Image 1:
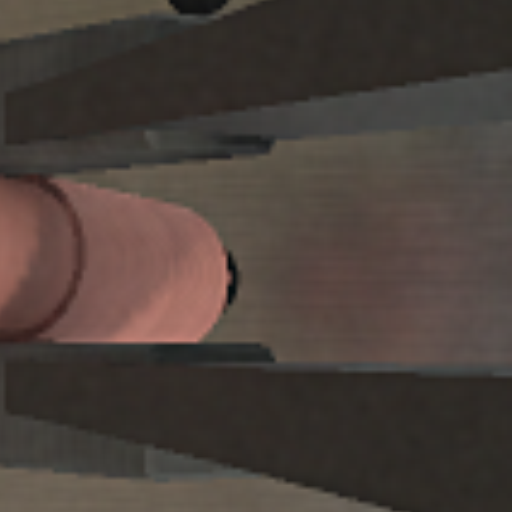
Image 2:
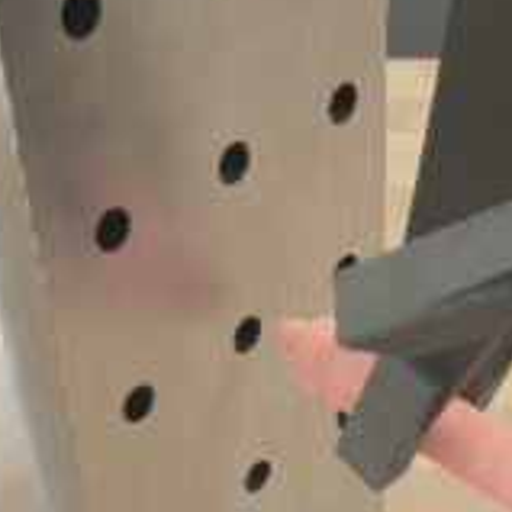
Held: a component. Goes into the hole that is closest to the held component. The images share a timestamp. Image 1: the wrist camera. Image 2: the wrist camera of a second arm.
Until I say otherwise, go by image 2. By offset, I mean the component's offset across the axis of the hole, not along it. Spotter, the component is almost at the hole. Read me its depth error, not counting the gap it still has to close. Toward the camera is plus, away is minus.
+2.4 mm
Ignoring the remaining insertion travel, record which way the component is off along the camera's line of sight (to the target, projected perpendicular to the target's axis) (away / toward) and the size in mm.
Toward, 2.4 mm
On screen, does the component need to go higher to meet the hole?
No
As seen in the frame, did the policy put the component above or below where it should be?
Above
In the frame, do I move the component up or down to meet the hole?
down
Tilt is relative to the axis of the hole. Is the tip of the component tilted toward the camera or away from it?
away
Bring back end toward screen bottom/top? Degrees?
Toward screen top, 3°
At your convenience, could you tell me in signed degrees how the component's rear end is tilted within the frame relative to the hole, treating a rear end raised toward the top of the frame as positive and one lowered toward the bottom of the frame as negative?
-3°
